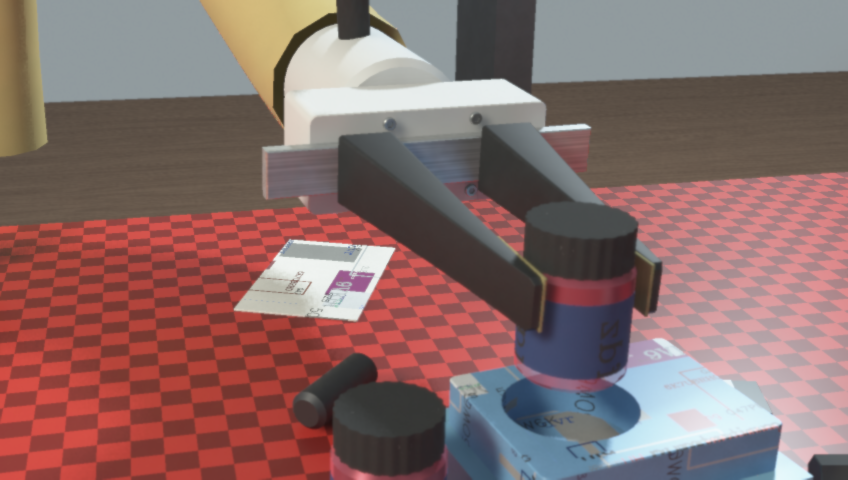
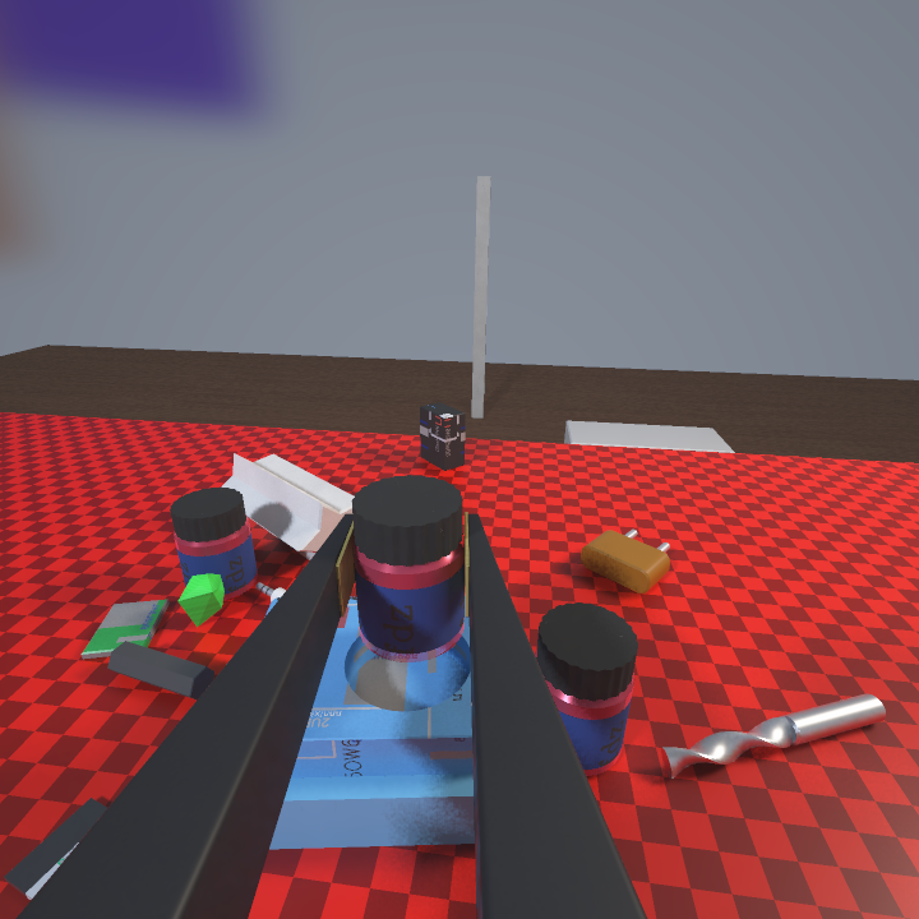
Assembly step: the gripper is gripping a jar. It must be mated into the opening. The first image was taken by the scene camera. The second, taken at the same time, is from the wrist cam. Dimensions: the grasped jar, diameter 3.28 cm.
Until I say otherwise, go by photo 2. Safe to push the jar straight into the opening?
Yes. It's lined up and straight, so guide it straight in.
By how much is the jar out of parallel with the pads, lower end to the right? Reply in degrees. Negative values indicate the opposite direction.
0
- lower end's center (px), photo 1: [569, 369]
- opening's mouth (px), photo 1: [570, 404]
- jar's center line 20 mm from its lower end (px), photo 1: [574, 306]
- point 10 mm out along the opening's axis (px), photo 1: [573, 374]
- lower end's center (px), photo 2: [412, 628]
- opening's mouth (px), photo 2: [408, 658]
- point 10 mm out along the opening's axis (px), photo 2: [408, 634]
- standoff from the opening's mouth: 12.2 mm
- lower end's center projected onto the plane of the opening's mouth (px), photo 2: [413, 658]
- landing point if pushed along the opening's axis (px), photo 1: [566, 406]
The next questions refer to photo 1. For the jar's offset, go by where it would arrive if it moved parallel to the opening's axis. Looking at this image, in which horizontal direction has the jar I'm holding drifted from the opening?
To the left.
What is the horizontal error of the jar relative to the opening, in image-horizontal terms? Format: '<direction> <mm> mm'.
left 1.1 mm
